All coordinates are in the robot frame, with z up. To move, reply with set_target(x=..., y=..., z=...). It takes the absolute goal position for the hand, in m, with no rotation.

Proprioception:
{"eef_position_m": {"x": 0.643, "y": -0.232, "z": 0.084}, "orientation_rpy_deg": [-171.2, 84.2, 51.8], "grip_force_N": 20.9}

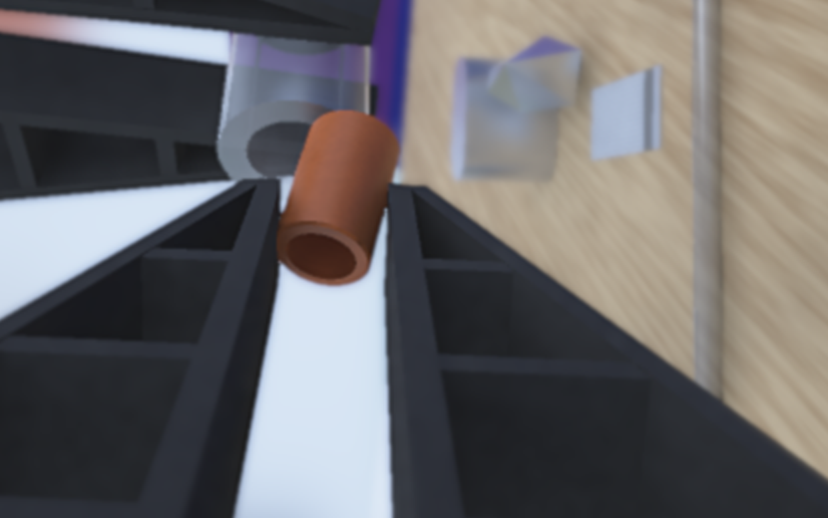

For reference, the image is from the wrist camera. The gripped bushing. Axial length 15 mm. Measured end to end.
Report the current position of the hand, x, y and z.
{"x": 0.643, "y": -0.232, "z": 0.084}
